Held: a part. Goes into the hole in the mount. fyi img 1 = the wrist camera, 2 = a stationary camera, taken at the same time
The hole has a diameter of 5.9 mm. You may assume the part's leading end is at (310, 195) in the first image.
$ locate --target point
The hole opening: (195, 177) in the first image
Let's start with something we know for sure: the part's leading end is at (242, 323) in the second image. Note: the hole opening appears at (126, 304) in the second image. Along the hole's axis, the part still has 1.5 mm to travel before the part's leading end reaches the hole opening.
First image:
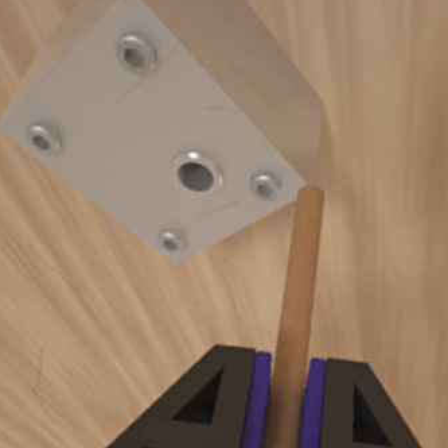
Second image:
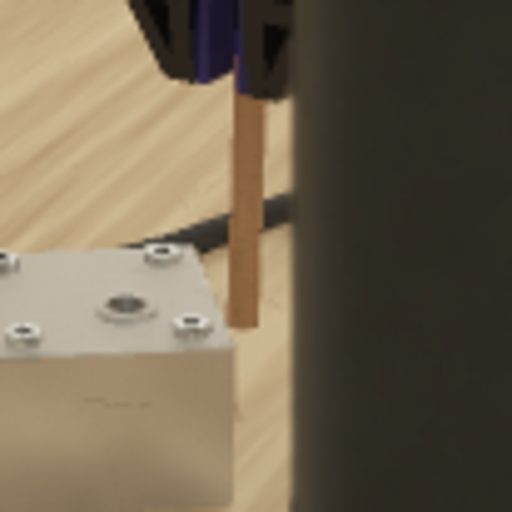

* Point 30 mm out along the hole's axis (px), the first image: (153, 329)
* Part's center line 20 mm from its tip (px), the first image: (298, 294)
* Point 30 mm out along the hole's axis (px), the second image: (129, 98)
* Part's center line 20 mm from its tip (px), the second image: (247, 185)
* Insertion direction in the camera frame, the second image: [0.01, 0.86, 0.50]
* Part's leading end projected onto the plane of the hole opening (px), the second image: (242, 334)
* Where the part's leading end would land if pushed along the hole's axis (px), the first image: (311, 189)
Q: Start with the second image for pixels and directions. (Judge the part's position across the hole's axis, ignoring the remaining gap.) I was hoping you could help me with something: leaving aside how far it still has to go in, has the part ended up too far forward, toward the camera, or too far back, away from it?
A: forward
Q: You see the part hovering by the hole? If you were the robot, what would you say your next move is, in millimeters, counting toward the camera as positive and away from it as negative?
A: -9.7 mm
